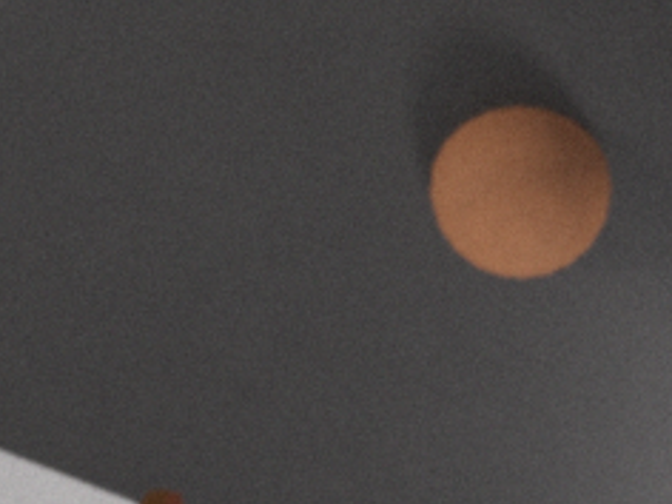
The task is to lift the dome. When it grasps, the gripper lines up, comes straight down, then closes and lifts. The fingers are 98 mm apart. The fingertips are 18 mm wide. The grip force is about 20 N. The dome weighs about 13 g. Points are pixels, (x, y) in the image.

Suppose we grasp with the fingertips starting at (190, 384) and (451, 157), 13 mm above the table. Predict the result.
A finger hits the dome on the way in.
